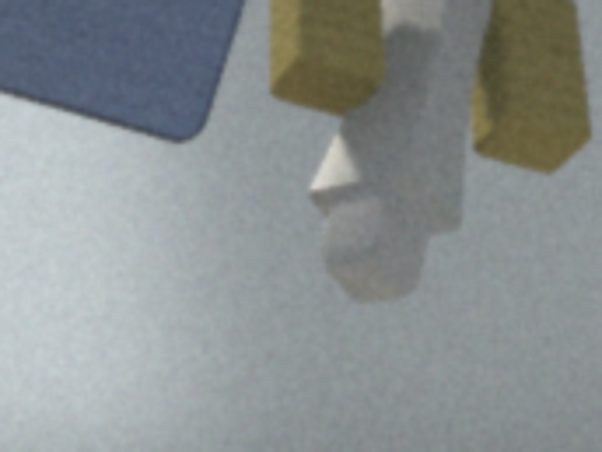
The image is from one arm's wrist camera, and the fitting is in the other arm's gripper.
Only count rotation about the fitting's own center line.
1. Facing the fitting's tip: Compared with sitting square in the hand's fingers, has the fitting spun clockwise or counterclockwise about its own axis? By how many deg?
Clockwise, 30°
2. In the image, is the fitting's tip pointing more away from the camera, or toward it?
Toward
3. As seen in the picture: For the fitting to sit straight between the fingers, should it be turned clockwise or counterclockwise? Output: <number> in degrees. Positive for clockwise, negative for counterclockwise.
-30
